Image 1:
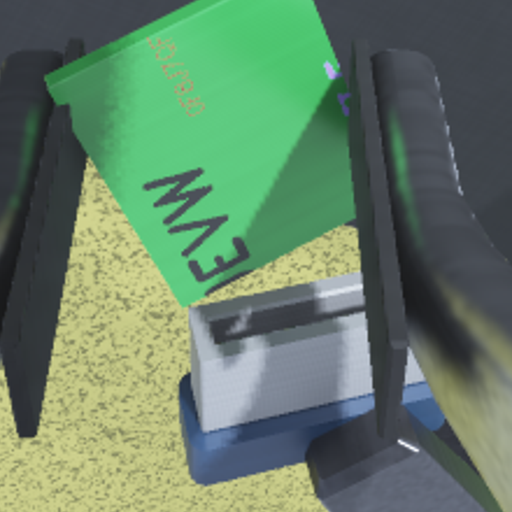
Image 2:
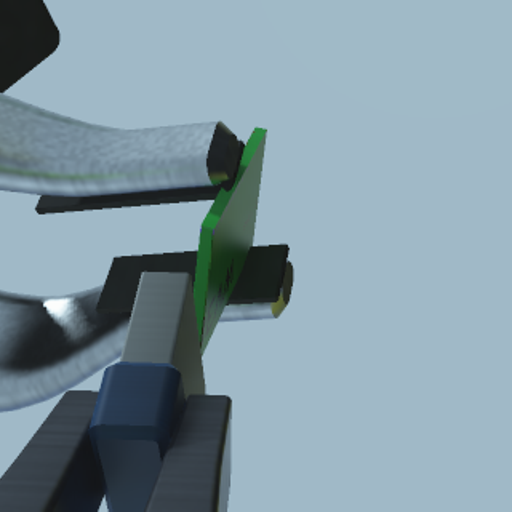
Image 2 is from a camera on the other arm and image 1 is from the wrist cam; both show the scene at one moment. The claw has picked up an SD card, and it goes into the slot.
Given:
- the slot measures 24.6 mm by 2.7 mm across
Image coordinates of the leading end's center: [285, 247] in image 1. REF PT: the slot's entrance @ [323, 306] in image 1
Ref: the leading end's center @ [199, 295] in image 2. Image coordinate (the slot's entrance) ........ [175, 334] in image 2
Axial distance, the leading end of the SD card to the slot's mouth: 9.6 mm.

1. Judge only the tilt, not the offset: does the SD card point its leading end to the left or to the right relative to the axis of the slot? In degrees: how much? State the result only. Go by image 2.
left, 10°
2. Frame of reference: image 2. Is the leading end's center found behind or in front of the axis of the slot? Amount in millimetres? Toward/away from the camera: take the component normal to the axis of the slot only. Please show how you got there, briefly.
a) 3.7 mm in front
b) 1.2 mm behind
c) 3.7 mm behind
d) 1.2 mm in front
Image 2: leading end at [199, 295], slot at [175, 334]
Image 1: leading end at [285, 247], slot at [323, 306]
Let g be the gap along the axis, d the offset away from image 2's camera, and s the offset to the right in image 2
s ≈ 2.3 mm
In image 2 it looks 6.0 mm out along the axis: 0.84 g - 0.55 d = 6.0
In image 1 it looks -4.4 mm across the axis (right is positive): -0.84 d - 0.55 s = -4.4
Solving: g = 9.6 mm, d = 3.7 mm
Answer: c
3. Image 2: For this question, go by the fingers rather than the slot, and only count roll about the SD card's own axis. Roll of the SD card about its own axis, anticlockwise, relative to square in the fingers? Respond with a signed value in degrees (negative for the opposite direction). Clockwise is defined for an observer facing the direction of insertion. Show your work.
Across its leading end, its midline runs from [193, 294] to [206, 297]
Square in the fingers, that would run from [193, 296] to [206, 295]
So it's rolled about 19° anticlockwise
Answer: 19
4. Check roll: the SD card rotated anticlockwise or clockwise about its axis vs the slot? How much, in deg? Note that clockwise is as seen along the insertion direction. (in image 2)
anticlockwise, 5°
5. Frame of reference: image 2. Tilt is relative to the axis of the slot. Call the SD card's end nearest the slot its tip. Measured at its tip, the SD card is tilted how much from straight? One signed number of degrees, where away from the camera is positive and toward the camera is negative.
-17°
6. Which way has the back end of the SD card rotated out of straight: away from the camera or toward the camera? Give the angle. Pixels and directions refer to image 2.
Away from the camera, 17°
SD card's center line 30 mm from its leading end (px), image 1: [179, 36]
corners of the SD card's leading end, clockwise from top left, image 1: [178, 294], [384, 186], [392, 199], [183, 309]
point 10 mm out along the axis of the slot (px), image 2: [188, 275]
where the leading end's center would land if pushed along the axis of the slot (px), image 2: [188, 352]
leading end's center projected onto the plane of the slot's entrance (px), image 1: [282, 302]
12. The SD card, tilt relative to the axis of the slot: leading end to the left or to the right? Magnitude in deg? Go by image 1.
right, 20°
